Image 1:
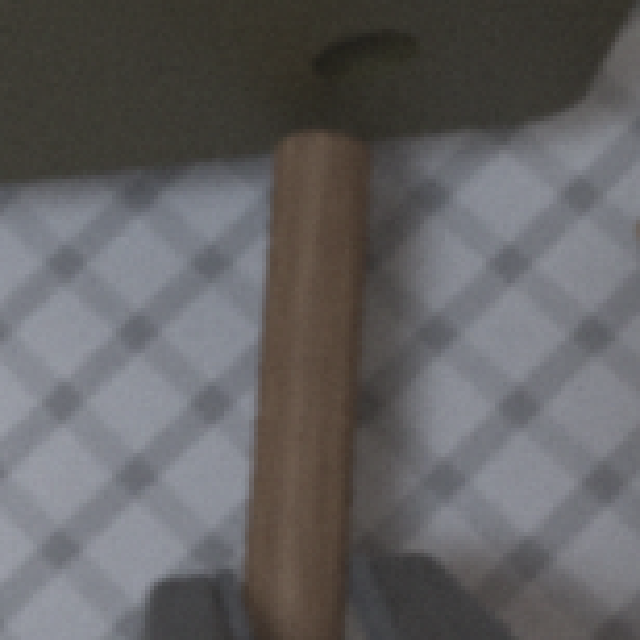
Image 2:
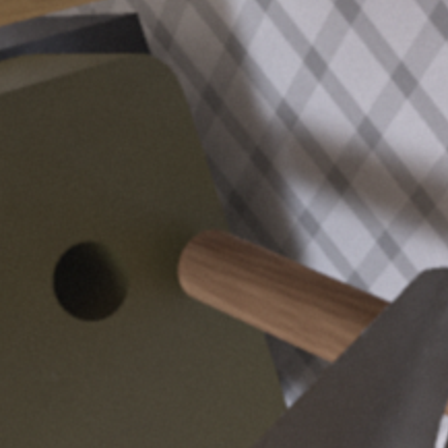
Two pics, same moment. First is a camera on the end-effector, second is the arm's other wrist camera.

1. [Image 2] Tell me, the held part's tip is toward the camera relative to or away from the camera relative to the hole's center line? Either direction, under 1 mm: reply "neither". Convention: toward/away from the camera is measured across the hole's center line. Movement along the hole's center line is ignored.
away

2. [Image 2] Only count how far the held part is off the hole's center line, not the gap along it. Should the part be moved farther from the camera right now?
No

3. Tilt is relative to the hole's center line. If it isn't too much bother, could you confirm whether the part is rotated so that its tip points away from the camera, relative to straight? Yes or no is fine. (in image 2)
No

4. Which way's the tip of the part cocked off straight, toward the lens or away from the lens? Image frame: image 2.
Toward

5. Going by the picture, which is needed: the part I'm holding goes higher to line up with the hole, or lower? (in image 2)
lower
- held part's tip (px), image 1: [323, 145]
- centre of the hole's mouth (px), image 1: [366, 56]
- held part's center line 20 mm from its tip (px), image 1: [311, 325]
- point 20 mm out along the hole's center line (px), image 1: [399, 247]
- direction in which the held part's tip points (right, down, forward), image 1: [0.13, -0.94, 0.31]
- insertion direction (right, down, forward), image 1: [-0.08, -0.94, 0.33]
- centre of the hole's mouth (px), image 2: [91, 281]
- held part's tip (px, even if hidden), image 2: [204, 262]
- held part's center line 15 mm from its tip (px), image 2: [278, 295]
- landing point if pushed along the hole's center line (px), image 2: [193, 261]
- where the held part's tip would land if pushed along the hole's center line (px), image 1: [319, 122]

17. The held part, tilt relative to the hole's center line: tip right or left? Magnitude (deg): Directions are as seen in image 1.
right, 12°

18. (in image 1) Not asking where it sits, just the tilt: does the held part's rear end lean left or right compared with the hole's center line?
left
